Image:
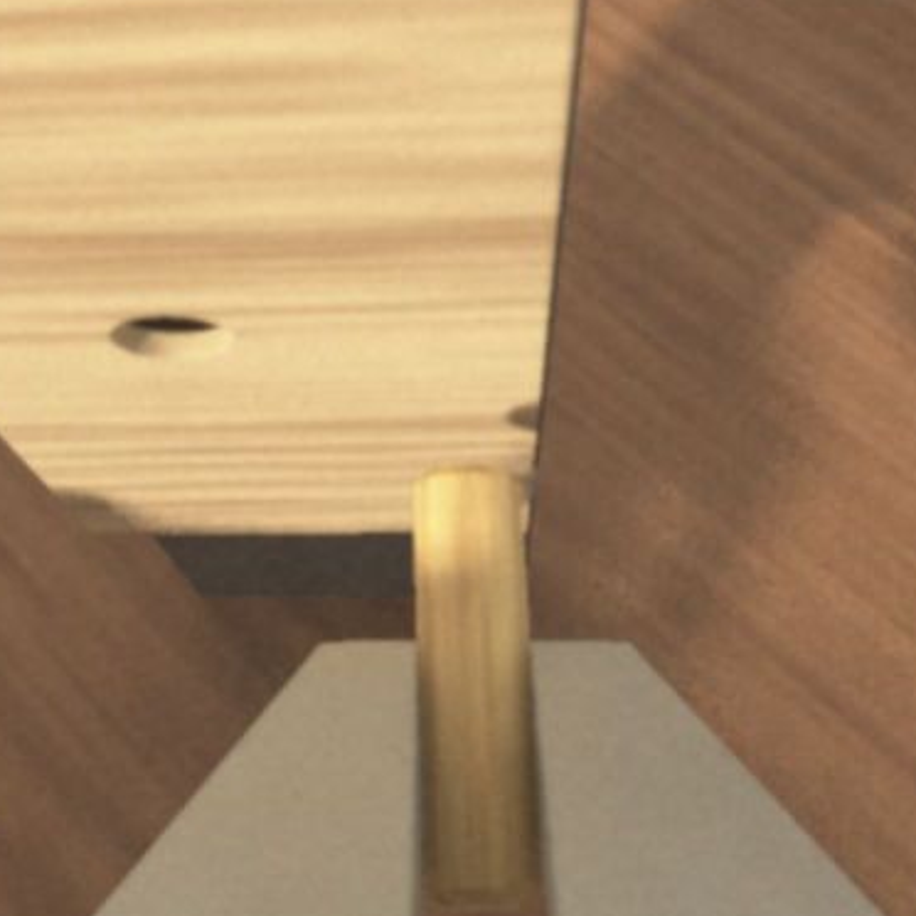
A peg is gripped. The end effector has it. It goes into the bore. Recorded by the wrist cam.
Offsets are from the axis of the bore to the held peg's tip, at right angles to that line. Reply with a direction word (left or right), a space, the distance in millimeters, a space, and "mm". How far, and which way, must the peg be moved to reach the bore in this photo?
left 23.9 mm
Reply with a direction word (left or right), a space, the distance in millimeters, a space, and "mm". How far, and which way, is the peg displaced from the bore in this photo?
right 23.9 mm
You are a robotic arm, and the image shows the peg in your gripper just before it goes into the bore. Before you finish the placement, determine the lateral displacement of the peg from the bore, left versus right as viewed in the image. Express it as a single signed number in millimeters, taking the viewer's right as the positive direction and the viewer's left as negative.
+23.9 mm
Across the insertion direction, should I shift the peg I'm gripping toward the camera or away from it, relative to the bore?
I should shift it toward the camera.
